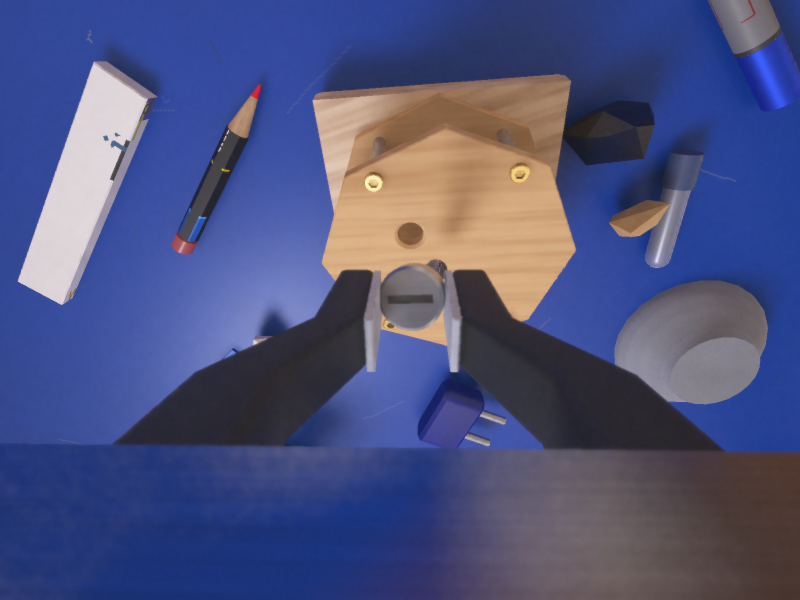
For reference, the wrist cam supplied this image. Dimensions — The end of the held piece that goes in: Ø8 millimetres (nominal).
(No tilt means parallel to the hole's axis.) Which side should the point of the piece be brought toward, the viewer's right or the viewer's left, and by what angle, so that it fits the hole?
The viewer's left, 8°
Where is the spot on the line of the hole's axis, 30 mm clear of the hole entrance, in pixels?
x=410, y=286
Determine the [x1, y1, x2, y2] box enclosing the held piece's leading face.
[425, 259, 447, 281]
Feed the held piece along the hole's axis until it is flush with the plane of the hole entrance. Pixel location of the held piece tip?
x=435, y=248
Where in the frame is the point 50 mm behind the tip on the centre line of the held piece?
x=414, y=295
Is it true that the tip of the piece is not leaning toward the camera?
Yes
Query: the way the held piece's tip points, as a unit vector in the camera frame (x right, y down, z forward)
[0.19, -0.18, 0.97]
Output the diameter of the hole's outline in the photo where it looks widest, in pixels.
26 px
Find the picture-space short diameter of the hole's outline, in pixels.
22 px
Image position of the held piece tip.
x=436, y=270
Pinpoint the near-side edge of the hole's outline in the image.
x=409, y=224
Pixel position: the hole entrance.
x=410, y=235
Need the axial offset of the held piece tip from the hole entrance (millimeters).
13.4 mm
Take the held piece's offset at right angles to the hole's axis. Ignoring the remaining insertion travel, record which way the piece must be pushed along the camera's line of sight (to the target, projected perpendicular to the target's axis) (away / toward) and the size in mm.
Toward, 6.1 mm
